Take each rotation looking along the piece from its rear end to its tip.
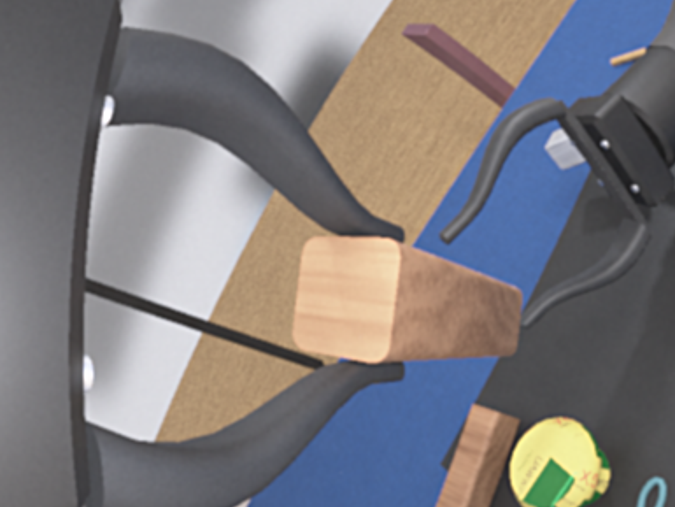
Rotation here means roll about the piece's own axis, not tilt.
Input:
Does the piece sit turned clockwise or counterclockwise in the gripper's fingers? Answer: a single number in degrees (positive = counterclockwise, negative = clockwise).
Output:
-8
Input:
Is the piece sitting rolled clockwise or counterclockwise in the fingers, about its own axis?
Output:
Clockwise
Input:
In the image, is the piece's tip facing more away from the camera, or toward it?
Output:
Away
